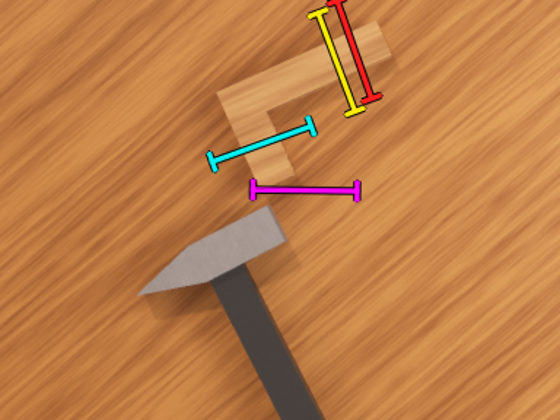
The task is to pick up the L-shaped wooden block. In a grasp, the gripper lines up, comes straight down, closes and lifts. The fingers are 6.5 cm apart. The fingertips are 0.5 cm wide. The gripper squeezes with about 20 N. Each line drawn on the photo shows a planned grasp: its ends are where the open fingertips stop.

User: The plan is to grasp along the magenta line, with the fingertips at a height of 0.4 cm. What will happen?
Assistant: A finger catches its edge, and pushes it aside.
